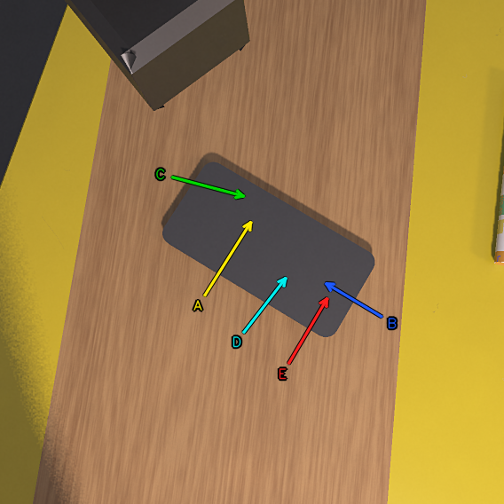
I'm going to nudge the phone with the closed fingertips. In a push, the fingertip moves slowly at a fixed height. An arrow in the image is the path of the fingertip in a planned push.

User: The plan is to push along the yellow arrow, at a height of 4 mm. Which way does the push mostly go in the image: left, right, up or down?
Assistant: up

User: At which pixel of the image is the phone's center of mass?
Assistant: (268, 248)

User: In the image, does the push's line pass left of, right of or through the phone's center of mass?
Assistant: Left of it

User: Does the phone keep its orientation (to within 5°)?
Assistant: No.
